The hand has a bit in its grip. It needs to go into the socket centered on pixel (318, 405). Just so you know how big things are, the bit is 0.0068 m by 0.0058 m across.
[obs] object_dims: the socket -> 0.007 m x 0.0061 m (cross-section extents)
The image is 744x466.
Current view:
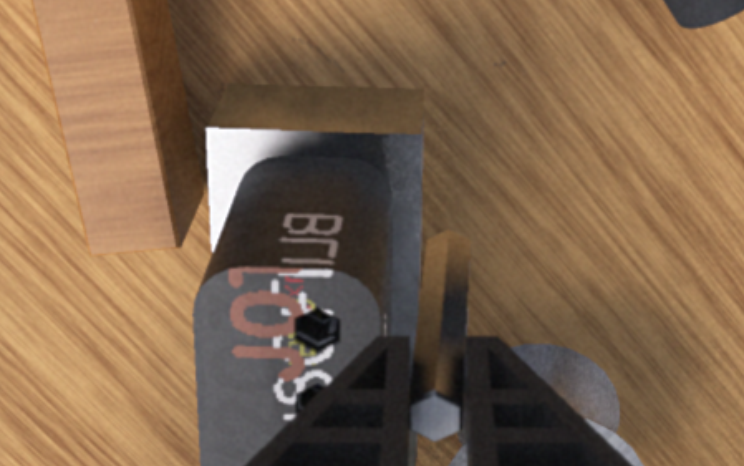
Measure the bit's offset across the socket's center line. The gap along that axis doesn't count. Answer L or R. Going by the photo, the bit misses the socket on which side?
R
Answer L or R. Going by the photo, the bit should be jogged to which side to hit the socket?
L
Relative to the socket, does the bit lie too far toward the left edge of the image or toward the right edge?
It lies too far toward the right edge.
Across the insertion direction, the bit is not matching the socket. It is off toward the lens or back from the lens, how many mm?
Toward the lens, 26.7 mm.
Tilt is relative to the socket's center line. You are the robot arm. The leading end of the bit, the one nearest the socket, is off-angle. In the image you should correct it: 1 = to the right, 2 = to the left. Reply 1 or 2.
2
